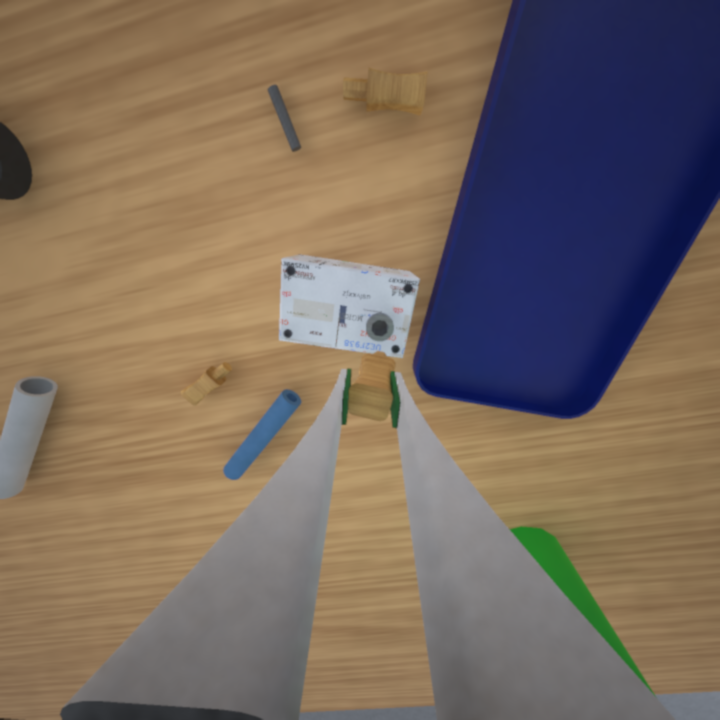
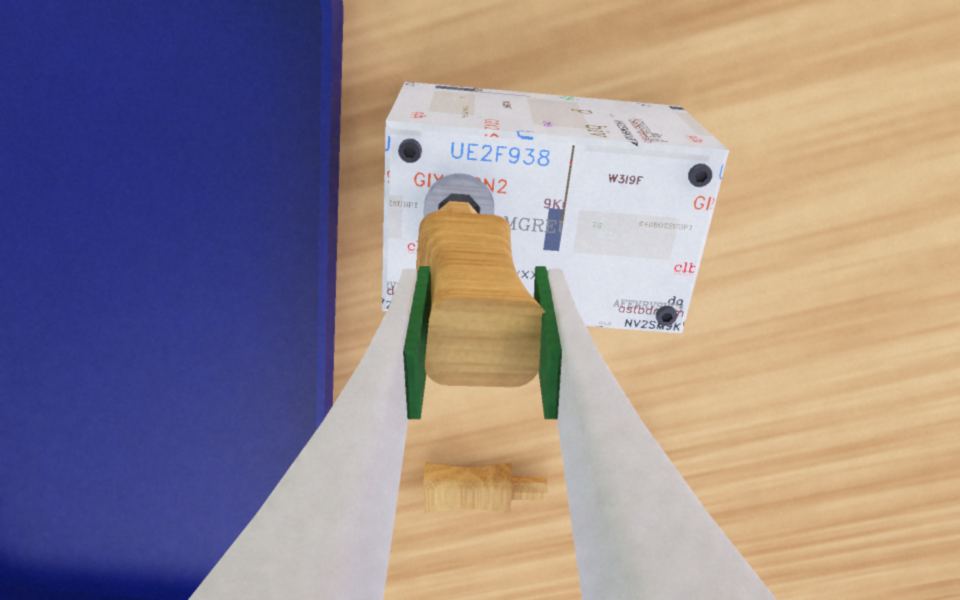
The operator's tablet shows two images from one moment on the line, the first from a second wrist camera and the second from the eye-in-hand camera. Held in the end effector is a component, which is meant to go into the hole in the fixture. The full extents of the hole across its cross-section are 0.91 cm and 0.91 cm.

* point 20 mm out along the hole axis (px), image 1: (381, 339)
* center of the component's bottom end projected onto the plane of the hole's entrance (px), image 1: (378, 341)
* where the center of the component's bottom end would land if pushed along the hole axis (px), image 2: (460, 178)
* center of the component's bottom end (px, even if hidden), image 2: (456, 221)
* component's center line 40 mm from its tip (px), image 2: (483, 335)
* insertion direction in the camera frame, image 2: [0.00, -0.47, 0.88]
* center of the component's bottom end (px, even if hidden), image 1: (379, 358)
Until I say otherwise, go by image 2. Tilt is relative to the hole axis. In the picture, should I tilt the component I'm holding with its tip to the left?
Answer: No
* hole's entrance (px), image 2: (458, 213)
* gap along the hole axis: 25 mm
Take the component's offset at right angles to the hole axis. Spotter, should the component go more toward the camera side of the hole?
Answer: No
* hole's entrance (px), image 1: (379, 328)
